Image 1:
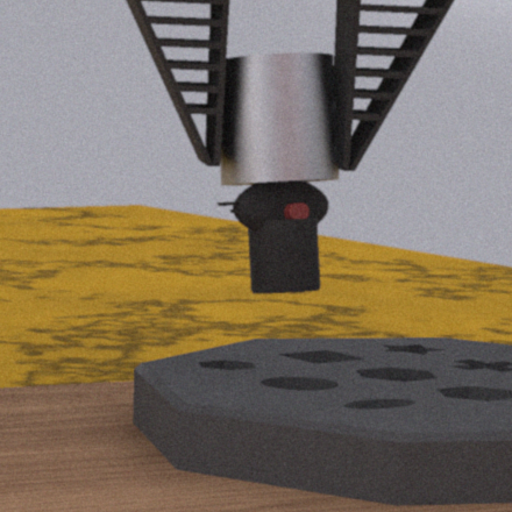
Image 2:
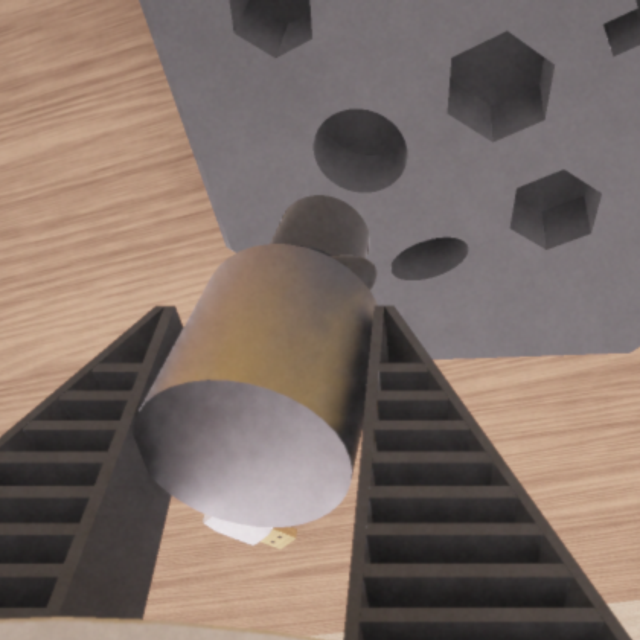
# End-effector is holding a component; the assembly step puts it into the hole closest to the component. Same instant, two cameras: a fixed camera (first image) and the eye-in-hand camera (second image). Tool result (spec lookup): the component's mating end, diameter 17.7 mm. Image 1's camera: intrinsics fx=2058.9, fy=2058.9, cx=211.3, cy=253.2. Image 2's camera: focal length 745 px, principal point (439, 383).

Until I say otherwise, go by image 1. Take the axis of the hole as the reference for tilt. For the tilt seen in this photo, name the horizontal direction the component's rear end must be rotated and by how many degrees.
Right, 5°
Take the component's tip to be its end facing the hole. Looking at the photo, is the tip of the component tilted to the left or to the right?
To the right.
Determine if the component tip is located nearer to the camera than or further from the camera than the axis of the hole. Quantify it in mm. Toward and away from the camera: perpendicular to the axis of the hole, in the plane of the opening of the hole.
Nearer, 4.0 mm
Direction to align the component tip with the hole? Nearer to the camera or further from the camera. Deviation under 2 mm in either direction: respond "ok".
Further
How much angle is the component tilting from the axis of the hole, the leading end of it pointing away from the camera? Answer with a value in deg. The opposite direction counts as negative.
-5
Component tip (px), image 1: (285, 291)
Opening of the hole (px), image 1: (299, 383)
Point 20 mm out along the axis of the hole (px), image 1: (302, 306)
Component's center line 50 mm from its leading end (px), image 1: (275, 94)
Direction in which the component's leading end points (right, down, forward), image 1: [0.05, 1.00, 0.01]
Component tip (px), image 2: (326, 234)
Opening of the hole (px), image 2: (360, 152)
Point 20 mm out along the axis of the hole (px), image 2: (351, 208)
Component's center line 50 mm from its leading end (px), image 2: (260, 413)
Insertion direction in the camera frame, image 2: [0.02, -0.75, 0.66]
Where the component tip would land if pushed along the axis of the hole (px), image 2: (339, 165)
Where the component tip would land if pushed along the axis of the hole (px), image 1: (283, 385)
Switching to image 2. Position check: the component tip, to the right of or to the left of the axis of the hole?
Left
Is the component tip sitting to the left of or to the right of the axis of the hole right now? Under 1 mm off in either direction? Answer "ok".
Left
